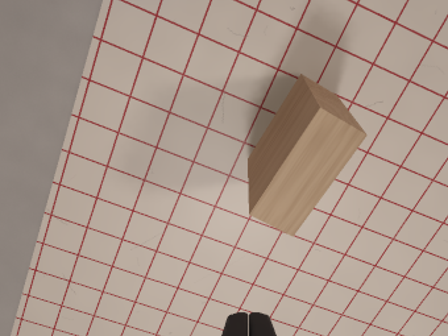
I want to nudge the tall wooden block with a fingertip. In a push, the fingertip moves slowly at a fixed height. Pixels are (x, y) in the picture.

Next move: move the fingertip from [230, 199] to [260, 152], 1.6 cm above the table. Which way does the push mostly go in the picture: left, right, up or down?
up

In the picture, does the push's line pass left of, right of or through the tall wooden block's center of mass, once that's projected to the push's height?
Left of it

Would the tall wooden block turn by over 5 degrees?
Yes.
